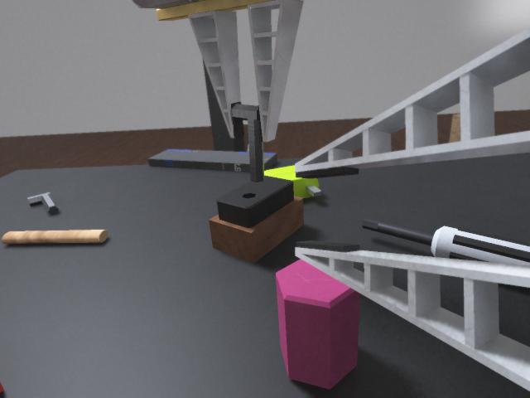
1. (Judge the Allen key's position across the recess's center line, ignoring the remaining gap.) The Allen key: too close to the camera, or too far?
Too close

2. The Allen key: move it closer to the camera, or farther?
Farther

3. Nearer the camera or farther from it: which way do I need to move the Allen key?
Farther from it.

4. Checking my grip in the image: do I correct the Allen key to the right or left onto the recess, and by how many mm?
Left, 5.9 mm

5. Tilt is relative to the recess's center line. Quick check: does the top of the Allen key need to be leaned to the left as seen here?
Yes.

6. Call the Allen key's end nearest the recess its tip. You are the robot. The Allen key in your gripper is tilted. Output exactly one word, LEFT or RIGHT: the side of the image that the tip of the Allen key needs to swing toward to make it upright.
RIGHT

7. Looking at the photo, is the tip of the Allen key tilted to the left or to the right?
To the left.
